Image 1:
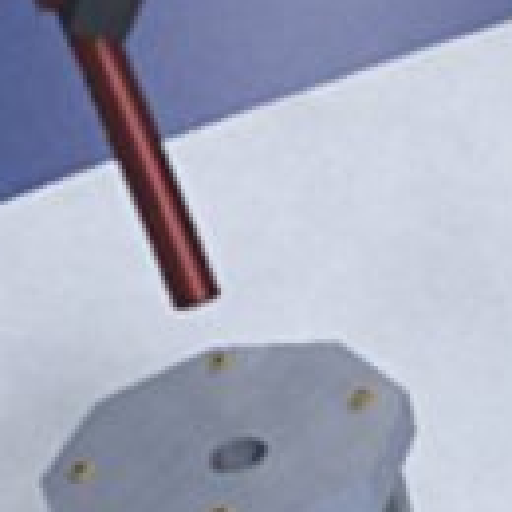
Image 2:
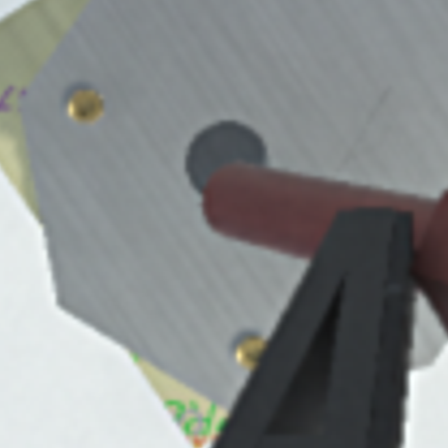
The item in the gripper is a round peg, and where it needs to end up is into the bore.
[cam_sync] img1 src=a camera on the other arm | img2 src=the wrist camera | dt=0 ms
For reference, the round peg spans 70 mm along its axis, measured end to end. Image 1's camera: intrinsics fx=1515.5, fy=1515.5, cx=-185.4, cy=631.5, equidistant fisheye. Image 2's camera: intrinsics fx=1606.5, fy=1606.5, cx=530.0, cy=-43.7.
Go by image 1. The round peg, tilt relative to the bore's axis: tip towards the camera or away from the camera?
Towards
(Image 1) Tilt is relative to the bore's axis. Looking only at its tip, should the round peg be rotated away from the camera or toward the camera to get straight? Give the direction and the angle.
Away from the camera, 18.9°
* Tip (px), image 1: (198, 304)
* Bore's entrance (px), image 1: (237, 455)
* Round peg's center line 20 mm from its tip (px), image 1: (151, 182)
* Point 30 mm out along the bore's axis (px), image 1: (186, 294)
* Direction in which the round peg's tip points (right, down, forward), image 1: [0.38, 0.90, 0.22]
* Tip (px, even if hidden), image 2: (234, 199)
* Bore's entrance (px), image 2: (227, 162)
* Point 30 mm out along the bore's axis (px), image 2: (242, 189)
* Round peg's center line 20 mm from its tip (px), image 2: (317, 219)
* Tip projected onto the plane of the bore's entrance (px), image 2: (221, 172)
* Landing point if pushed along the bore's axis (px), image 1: (246, 454)
